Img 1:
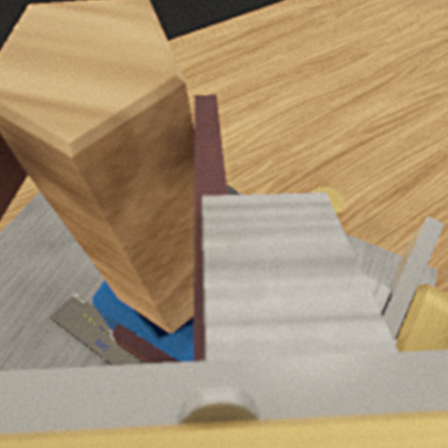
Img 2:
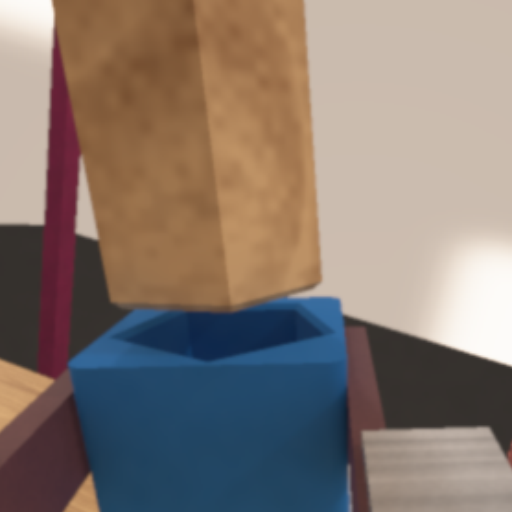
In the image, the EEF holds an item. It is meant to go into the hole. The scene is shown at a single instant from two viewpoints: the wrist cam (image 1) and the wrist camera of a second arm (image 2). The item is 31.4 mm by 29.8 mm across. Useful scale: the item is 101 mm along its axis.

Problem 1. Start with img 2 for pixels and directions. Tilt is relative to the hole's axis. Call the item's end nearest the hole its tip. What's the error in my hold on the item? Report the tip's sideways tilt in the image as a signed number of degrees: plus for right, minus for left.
1.8°
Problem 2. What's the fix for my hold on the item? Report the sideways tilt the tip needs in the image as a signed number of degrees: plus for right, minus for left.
-1.8°
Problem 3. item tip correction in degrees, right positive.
-1.8
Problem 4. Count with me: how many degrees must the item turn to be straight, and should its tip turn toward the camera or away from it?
1.7 degrees, away from the camera.
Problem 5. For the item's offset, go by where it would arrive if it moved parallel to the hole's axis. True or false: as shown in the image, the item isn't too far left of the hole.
False
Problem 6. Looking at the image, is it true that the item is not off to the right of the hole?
Yes
